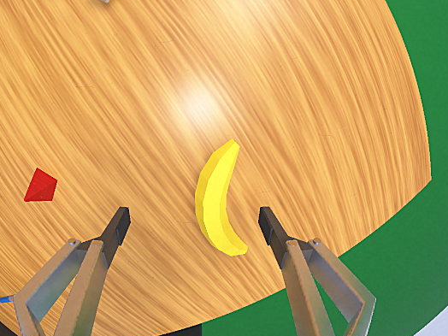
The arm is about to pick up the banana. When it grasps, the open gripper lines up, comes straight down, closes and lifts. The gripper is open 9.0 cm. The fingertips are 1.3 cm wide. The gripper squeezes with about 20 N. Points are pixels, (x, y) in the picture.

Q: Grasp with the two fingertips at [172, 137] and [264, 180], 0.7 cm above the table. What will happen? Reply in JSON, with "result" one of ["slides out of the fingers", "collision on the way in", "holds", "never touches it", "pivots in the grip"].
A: {"result": "holds"}
